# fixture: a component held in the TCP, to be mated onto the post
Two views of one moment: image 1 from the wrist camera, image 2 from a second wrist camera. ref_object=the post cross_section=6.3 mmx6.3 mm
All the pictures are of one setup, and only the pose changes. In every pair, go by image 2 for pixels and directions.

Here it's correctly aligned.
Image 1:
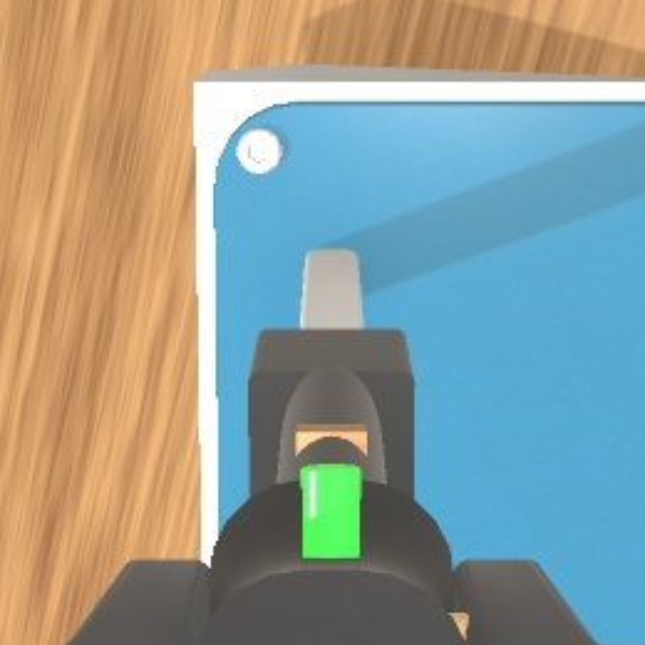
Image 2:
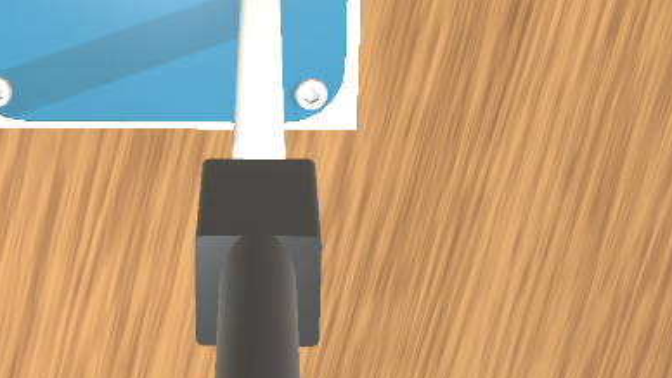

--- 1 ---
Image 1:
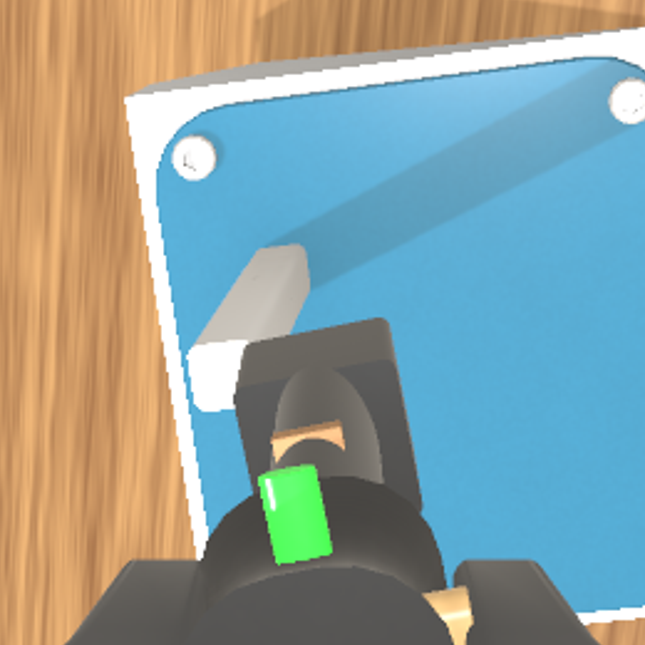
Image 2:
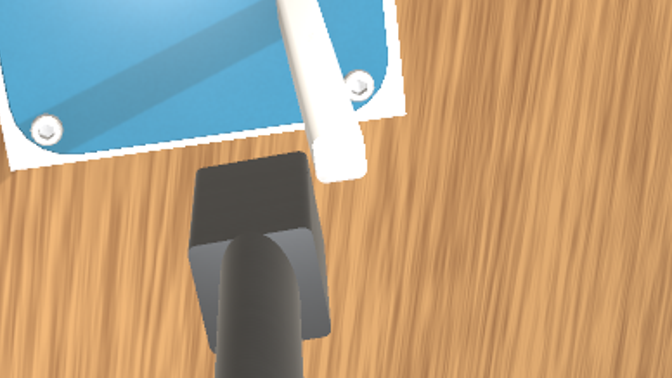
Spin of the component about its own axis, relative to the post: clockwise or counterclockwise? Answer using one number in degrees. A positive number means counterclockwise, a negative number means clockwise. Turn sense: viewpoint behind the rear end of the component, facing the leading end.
+4

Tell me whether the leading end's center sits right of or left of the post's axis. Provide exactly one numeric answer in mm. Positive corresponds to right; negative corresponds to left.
-10
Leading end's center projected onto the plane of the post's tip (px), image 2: (254, 167)

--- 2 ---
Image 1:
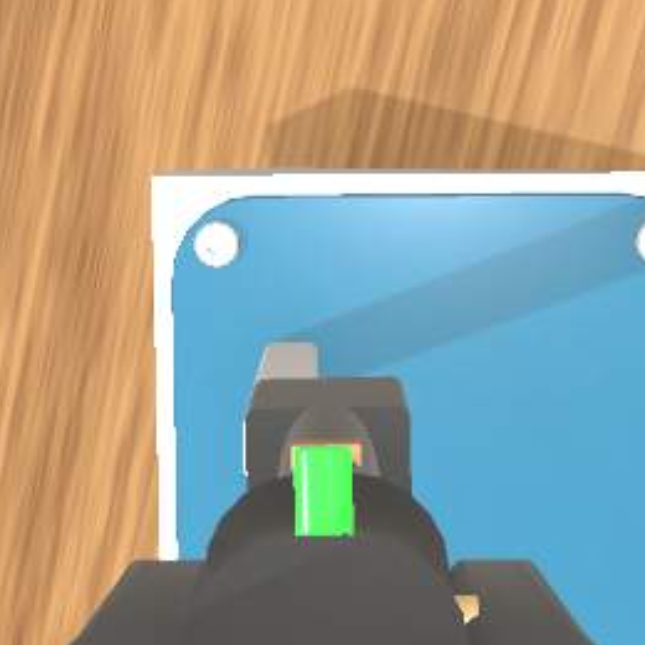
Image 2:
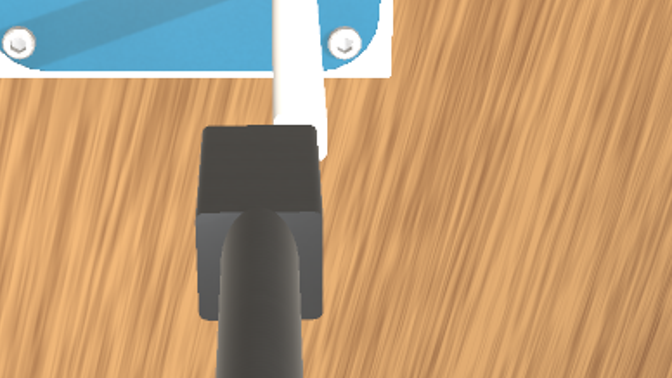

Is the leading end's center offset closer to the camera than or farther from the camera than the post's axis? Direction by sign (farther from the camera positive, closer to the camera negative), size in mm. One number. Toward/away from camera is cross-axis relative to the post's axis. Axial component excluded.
+1

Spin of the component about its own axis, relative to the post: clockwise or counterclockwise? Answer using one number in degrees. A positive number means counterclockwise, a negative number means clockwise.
+1

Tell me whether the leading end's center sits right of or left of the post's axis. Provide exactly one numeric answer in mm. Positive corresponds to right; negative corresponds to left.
-5

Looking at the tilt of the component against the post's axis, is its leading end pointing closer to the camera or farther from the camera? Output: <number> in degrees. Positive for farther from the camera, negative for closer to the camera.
0
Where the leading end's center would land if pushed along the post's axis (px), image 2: (260, 148)

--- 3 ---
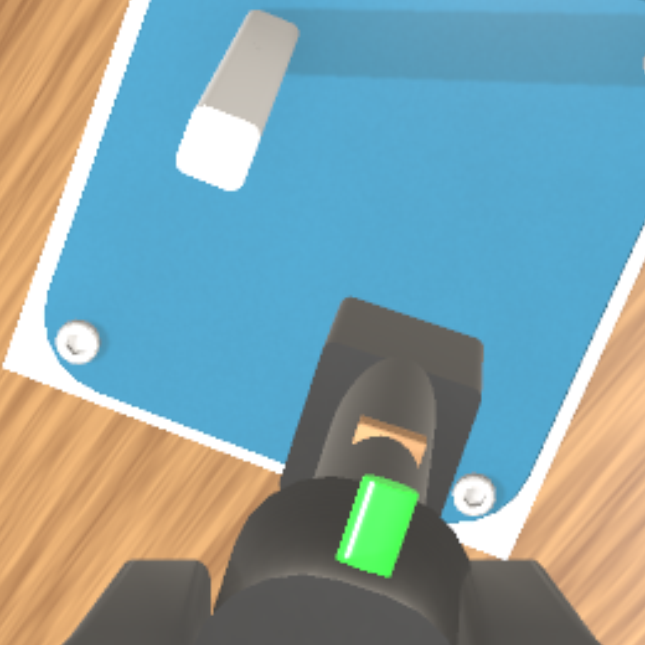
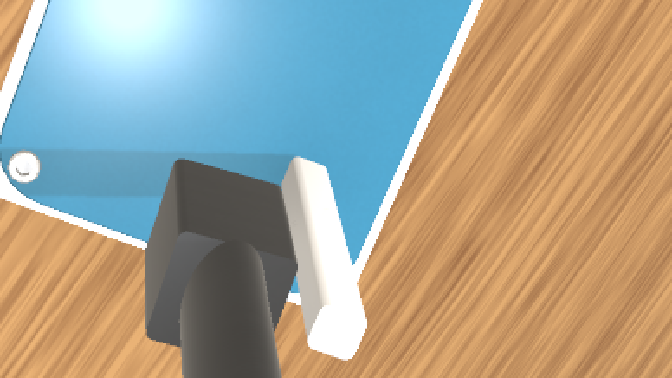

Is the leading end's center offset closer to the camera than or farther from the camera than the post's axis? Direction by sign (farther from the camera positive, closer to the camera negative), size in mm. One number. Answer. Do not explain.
-20

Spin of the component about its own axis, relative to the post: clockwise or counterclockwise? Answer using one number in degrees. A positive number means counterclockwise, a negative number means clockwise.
+4

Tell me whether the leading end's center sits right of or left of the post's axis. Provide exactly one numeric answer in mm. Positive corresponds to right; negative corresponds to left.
-13

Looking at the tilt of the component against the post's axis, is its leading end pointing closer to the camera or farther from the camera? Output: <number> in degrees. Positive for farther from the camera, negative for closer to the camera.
-5
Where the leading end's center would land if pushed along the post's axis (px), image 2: (212, 196)

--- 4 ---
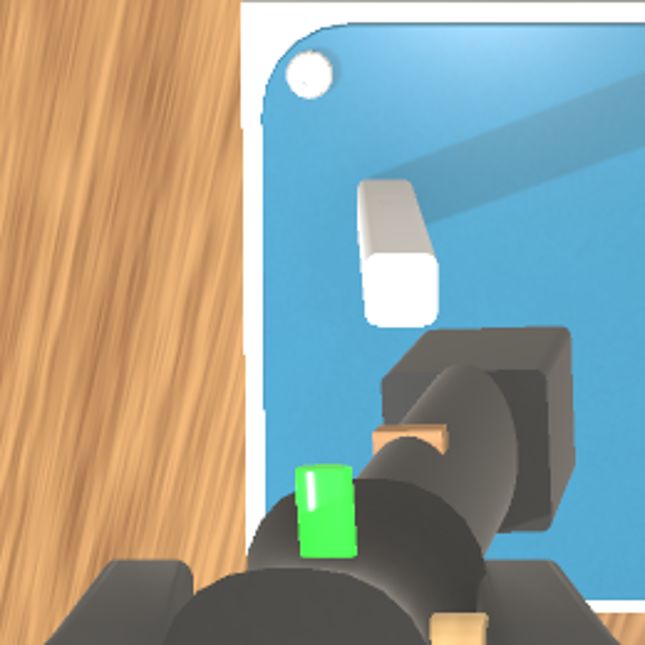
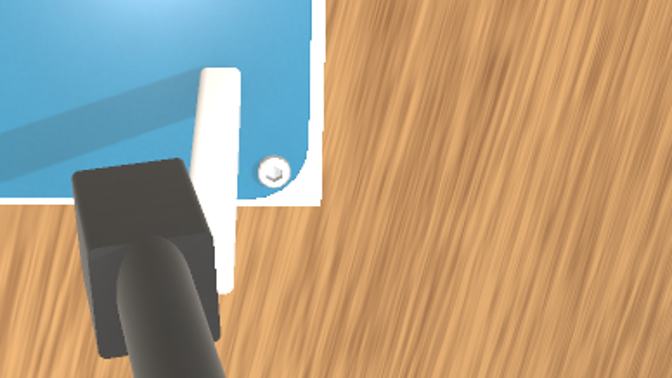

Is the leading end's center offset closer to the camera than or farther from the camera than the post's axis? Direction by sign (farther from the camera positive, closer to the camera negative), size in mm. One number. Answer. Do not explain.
-8

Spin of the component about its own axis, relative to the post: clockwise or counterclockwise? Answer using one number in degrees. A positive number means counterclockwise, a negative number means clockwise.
+4

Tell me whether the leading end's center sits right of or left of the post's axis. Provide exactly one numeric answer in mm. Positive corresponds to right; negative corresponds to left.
-9

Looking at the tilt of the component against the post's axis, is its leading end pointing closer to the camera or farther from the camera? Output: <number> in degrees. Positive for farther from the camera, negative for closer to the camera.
+2
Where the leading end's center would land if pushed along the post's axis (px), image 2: (134, 205)

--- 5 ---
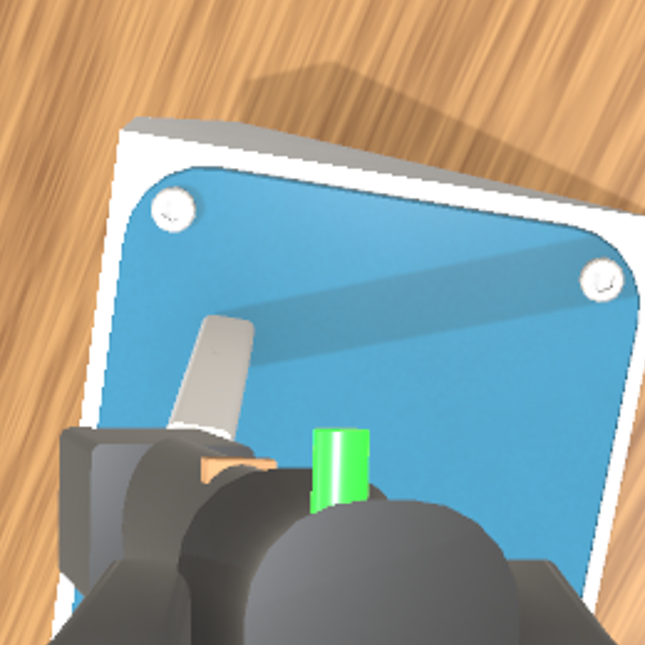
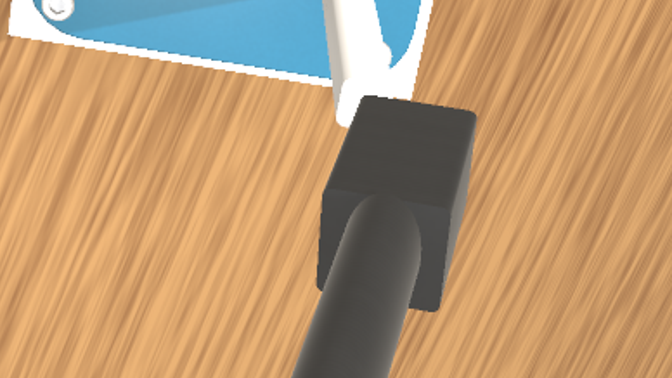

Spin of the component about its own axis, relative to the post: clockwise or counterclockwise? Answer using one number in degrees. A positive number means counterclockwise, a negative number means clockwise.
+7

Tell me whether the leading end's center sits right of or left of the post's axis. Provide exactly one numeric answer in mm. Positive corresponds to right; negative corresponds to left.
+5

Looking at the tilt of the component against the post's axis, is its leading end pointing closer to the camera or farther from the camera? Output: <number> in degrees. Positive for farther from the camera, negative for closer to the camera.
-5
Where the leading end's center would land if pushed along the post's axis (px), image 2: (403, 106)
